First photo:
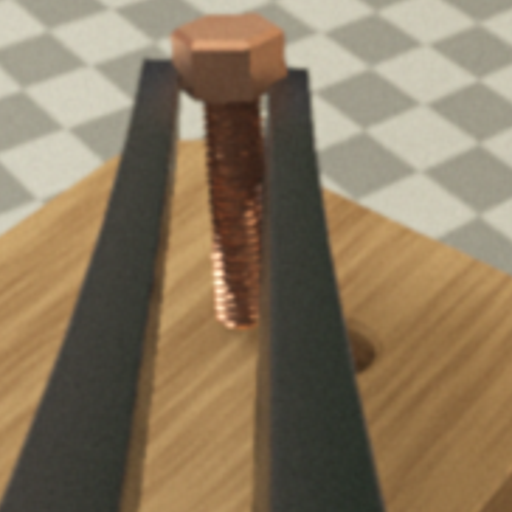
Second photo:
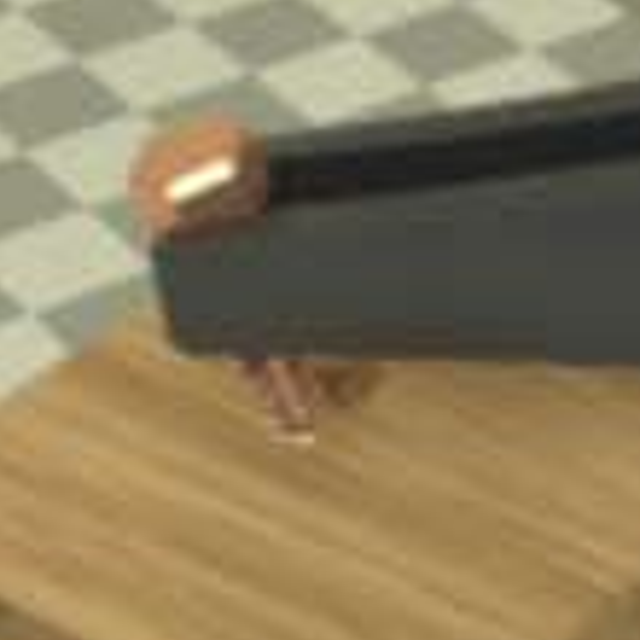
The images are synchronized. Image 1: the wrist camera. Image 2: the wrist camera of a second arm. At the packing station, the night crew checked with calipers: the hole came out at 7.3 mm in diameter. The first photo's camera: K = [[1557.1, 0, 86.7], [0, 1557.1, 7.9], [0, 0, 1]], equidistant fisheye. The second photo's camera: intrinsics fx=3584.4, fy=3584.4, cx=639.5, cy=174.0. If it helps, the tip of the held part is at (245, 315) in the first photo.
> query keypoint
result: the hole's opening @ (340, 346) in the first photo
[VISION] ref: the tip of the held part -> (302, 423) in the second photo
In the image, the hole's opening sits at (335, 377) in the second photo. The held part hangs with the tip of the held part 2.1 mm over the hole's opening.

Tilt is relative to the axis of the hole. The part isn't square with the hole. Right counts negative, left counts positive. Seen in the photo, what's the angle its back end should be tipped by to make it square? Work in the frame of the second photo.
-15°
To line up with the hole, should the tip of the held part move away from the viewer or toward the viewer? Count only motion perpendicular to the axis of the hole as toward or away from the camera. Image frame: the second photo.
Away
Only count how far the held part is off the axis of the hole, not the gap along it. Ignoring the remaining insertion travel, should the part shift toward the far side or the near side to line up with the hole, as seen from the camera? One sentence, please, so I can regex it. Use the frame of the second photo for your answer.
It should shift toward the far side.
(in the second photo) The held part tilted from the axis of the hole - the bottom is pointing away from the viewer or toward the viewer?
Away
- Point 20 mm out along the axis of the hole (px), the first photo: (362, 189)
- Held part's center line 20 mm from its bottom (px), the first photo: (233, 130)
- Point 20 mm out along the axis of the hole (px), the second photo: (324, 183)
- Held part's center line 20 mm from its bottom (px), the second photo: (226, 246)
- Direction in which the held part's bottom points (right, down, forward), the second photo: [0.25, 0.76, 0.60]
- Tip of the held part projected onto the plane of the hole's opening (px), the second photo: (303, 443)
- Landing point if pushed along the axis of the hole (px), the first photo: (244, 330)
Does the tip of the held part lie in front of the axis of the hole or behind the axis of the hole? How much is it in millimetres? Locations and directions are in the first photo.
0.7 mm behind
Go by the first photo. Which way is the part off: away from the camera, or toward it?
away
